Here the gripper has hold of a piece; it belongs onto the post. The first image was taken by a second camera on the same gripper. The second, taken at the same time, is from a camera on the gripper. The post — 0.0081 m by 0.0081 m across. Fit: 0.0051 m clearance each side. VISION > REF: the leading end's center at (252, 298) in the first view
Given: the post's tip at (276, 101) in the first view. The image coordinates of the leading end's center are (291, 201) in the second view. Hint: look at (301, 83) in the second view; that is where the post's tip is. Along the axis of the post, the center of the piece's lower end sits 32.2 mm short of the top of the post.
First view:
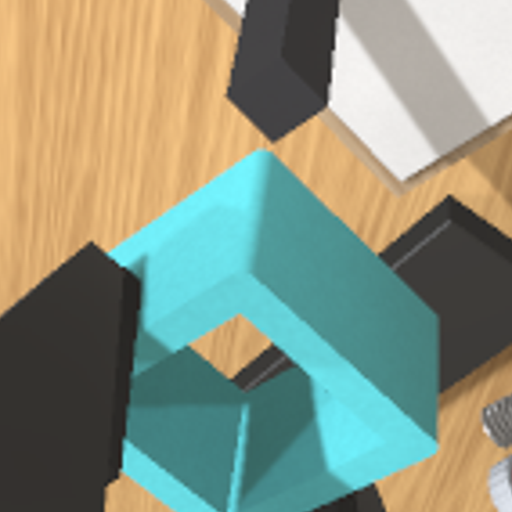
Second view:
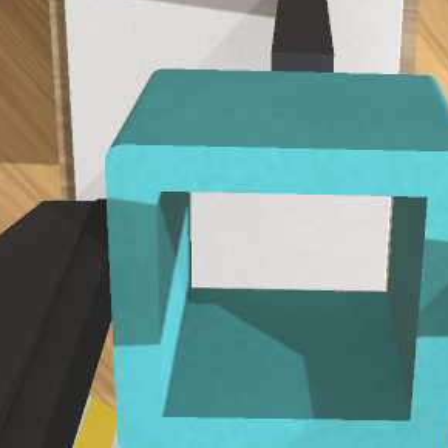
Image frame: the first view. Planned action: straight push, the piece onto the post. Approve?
Yes. It's lined up and straight, so push it straight on.
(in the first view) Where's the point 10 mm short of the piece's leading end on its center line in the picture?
(240, 373)
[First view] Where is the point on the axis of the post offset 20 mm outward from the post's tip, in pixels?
(258, 212)
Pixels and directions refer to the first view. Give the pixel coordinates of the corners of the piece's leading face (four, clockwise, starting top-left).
(68, 278), (264, 142), (443, 319), (242, 424)
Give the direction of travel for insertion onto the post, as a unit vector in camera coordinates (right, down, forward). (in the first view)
[0.16, -0.70, 0.70]
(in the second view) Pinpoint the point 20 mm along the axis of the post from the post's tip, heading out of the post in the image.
(301, 146)
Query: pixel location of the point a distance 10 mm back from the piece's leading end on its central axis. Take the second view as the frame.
(290, 263)
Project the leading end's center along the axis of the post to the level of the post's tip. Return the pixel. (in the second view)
(294, 83)
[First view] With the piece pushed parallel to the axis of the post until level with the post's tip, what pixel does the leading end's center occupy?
(282, 107)
